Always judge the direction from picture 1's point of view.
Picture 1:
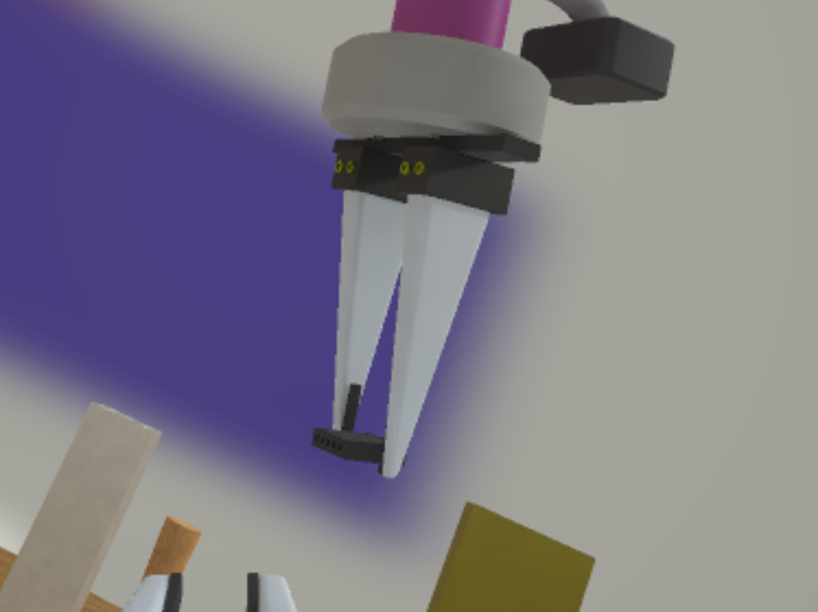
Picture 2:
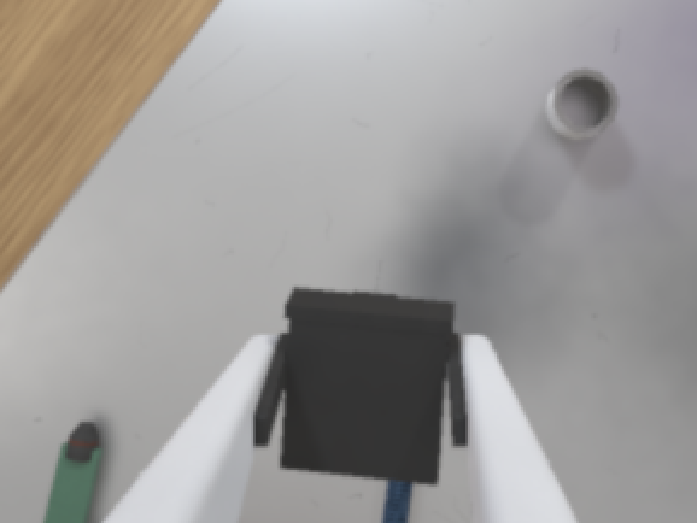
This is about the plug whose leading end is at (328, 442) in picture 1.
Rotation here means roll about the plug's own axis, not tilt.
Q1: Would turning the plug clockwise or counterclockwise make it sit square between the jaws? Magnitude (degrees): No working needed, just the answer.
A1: clockwise, 5°
